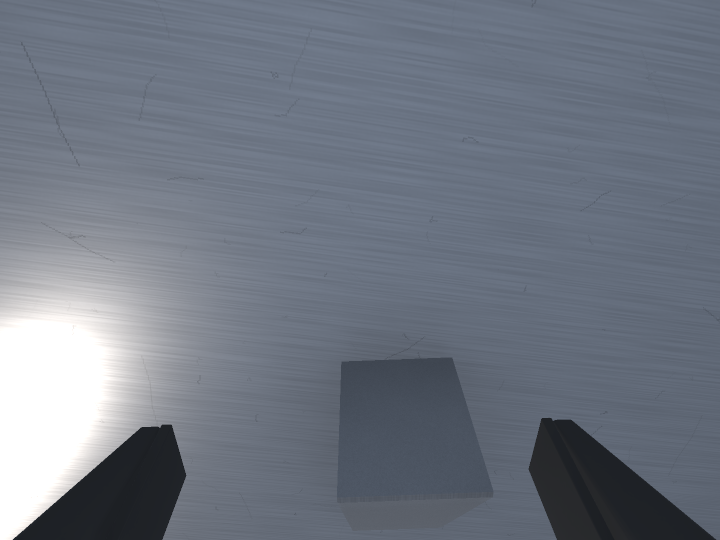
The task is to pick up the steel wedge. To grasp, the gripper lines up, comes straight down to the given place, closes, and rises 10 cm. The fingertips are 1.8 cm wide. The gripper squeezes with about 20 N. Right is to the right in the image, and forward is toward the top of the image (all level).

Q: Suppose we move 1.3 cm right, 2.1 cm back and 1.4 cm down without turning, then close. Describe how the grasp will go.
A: It's held firmly, and lifts cleanly.

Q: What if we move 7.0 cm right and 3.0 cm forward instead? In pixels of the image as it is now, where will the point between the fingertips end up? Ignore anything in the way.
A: [690, 342]

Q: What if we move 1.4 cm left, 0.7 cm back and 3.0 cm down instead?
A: [310, 383]

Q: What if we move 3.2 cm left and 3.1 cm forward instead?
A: [203, 346]

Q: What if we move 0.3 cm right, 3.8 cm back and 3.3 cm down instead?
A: [366, 444]

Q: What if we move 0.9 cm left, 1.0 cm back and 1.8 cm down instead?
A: [327, 420]

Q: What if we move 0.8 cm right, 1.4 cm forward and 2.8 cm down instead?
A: [385, 330]

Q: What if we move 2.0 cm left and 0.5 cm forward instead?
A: [272, 434]
